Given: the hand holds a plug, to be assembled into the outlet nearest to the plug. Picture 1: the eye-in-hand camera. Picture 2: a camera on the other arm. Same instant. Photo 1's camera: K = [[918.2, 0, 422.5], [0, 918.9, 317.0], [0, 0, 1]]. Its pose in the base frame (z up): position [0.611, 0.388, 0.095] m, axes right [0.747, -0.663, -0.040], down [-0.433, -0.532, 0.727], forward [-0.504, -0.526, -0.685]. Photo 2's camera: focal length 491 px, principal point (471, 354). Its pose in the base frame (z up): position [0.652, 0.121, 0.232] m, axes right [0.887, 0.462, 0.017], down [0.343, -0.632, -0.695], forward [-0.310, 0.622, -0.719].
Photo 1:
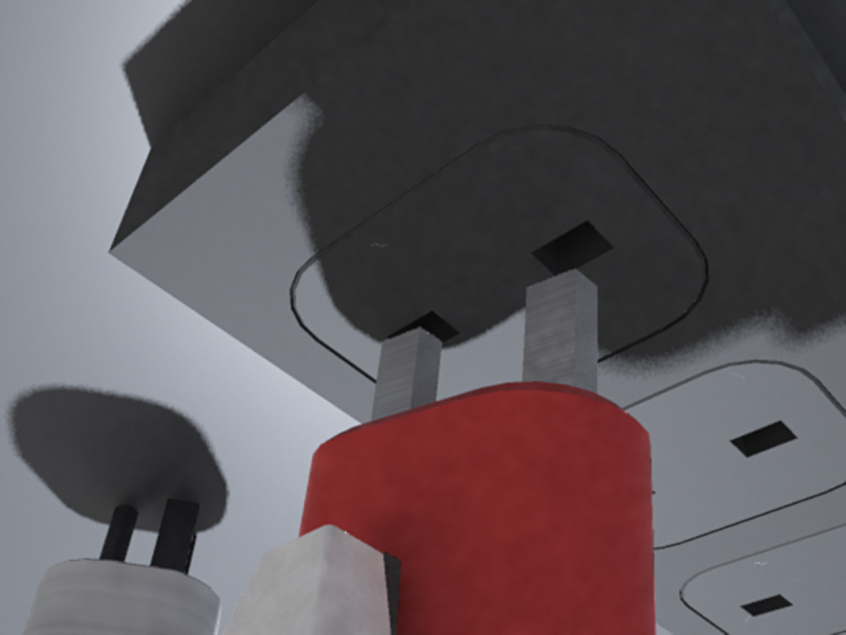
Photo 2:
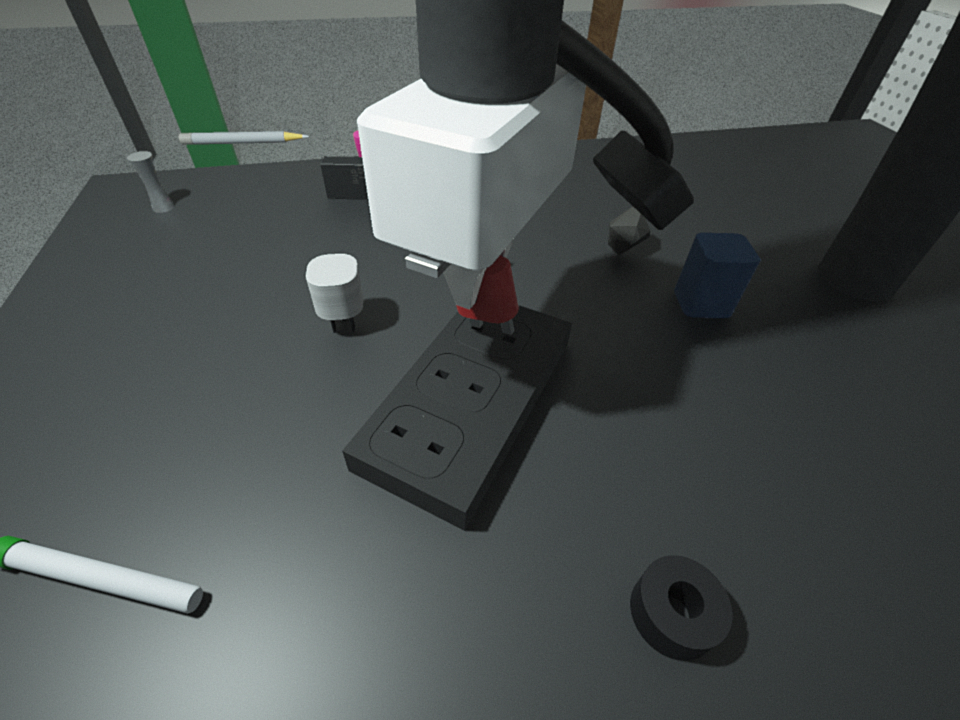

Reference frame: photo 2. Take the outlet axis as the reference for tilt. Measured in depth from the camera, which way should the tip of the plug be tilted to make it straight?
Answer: Toward the camera
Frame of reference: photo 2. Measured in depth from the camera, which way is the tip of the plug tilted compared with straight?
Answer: Away from the camera
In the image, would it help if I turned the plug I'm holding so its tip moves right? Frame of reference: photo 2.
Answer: No
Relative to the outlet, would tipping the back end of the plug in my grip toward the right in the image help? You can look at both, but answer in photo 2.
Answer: Yes
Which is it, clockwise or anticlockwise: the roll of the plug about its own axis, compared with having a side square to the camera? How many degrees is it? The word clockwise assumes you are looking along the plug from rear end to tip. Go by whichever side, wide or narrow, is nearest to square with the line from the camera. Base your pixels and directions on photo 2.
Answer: 35° clockwise
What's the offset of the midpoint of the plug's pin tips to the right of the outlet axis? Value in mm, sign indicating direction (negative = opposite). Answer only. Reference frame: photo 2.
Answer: -0.6
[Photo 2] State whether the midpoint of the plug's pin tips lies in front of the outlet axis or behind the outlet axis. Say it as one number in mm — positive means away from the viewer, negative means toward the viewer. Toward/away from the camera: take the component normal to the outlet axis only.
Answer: +1.2
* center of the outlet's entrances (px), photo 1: (493, 295)
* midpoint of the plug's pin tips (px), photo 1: (482, 312)
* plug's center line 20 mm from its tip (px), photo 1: (469, 478)
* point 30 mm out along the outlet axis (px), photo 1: (497, 522)
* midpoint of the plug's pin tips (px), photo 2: (492, 328)
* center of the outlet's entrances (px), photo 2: (493, 333)
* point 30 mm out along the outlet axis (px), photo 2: (495, 296)
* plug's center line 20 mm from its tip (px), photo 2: (486, 305)
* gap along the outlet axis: 2.9 mm
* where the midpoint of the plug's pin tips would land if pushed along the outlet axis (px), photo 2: (492, 332)
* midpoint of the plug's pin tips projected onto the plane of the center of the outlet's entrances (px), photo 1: (482, 294)
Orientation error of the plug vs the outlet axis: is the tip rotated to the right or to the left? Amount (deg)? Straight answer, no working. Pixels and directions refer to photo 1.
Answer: 4° right
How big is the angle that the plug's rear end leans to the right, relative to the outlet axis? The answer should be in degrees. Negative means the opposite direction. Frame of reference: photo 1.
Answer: -4
